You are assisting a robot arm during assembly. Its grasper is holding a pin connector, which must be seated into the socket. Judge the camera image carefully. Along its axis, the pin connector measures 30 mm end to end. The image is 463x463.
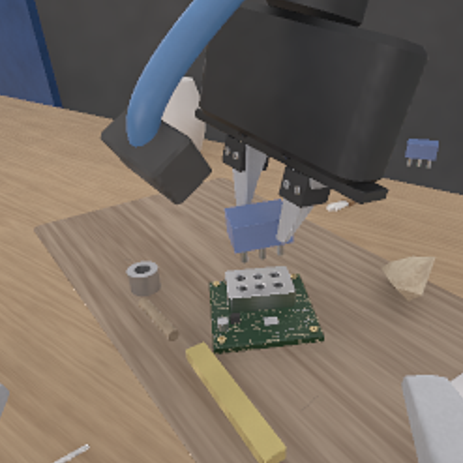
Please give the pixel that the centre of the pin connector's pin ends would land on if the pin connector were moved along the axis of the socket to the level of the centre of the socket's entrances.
(260, 278)
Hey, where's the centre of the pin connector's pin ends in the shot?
(260, 252)
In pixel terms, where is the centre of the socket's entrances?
(259, 280)
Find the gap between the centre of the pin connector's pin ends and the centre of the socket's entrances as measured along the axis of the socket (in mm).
21.4
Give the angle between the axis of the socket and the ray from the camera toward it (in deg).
55
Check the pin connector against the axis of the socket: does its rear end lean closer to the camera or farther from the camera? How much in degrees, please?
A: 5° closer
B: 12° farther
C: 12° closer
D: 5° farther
A
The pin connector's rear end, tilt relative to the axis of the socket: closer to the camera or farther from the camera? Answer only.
closer
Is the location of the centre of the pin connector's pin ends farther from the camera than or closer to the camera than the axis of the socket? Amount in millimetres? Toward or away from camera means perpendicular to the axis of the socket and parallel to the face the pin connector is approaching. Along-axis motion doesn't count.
Hard to tell from this view: somewhere between 6.0 mm closer and 4.0 mm farther. A closer look or another angle would help.
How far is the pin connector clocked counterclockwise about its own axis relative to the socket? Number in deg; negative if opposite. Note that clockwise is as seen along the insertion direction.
6
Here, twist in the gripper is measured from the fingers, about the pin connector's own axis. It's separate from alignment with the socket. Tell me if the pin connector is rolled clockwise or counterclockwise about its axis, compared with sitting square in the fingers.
clockwise
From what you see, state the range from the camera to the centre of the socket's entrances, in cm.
28.0 cm
